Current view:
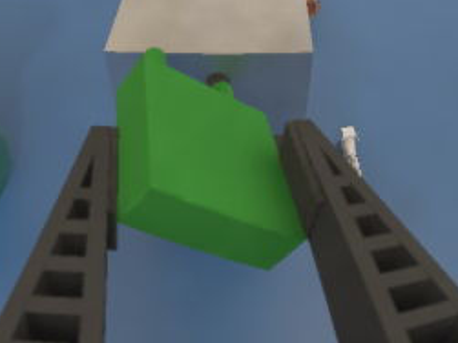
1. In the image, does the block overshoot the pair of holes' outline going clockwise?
Yes.

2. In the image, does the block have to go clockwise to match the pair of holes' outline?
No.

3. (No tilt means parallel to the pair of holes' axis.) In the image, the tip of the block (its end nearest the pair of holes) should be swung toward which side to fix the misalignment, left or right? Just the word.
right

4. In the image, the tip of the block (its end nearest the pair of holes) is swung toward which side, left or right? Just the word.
left

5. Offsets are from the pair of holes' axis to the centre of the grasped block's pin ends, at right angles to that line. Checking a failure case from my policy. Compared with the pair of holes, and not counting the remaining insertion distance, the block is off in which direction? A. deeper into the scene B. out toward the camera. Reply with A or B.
B

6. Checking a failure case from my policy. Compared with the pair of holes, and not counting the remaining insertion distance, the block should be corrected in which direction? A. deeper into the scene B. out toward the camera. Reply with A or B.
A

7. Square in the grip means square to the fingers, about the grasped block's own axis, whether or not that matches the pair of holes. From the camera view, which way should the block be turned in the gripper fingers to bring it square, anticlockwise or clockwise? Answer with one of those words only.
anticlockwise

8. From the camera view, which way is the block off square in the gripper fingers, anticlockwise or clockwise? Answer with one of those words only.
clockwise

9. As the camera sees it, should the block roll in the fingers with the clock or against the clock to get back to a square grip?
against the clock

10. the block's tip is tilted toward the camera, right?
no

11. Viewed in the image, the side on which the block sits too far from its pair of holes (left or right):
Right

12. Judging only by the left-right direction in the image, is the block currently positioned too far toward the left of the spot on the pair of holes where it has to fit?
No

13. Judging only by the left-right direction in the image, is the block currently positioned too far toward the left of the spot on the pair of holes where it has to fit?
No
